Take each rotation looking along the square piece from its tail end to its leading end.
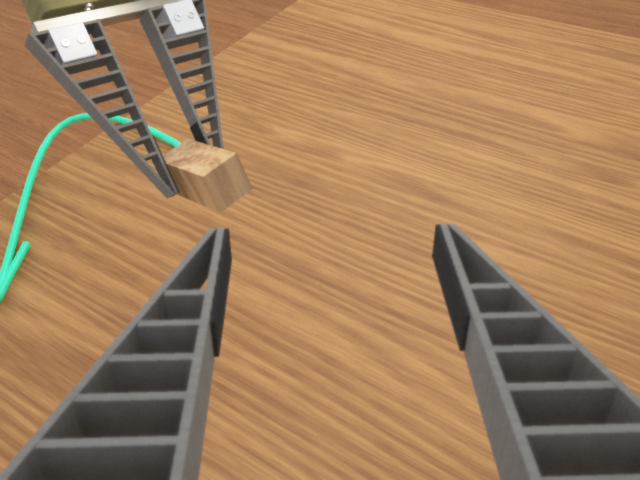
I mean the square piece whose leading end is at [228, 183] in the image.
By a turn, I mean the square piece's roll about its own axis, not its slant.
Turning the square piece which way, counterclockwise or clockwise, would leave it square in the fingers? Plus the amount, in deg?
counterclockwise, 14°
